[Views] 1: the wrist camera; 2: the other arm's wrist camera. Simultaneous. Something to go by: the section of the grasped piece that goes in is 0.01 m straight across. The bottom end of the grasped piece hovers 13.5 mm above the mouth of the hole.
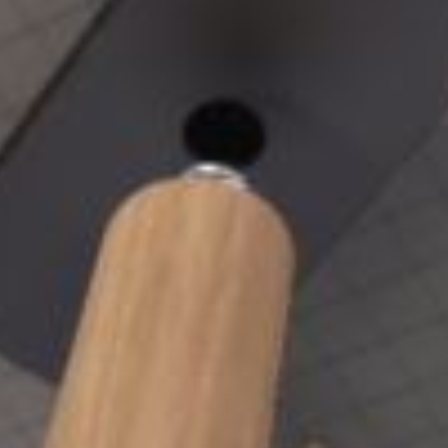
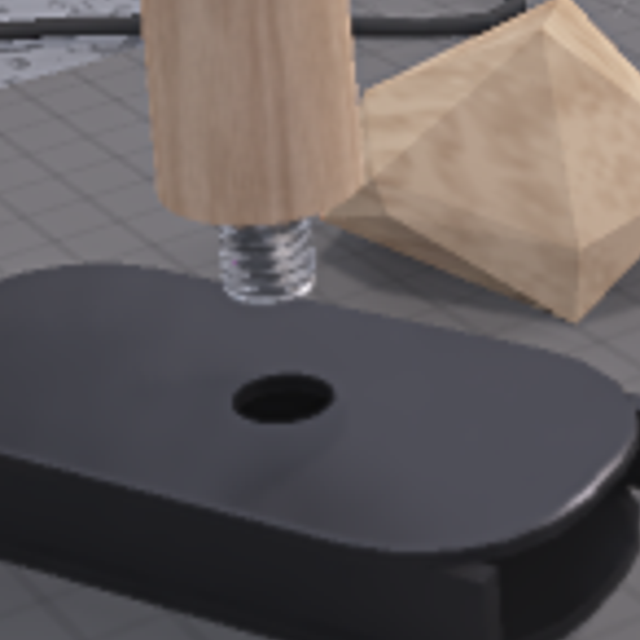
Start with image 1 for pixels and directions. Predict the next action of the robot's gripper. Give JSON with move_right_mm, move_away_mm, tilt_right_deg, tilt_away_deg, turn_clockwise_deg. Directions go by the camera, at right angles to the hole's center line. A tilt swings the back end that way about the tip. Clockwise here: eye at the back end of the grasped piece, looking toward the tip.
{"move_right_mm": -0.1, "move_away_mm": -0.3, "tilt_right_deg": 0, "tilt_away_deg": 0, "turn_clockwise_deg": 0}
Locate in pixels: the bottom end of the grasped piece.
(211, 197)
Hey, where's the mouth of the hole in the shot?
(224, 136)
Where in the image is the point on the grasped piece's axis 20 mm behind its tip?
(189, 302)
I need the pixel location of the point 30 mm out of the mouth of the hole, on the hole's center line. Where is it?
(193, 279)
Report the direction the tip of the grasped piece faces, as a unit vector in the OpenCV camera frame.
[-0.01, -0.38, 0.92]
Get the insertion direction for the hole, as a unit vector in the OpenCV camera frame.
[0.00, -0.38, 0.92]
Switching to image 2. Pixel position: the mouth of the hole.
(283, 398)
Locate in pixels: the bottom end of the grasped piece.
(270, 285)
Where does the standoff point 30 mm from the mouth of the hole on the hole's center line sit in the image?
(259, 141)
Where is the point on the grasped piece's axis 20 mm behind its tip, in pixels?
(253, 110)
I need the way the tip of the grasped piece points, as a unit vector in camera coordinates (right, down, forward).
[0.09, 0.92, 0.39]
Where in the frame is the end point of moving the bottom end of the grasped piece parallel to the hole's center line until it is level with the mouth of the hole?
(280, 398)
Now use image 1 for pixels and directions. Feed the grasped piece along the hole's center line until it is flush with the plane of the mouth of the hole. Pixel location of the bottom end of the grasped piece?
(224, 138)
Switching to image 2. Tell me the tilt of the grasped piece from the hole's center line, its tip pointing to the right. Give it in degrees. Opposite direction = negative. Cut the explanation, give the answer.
0
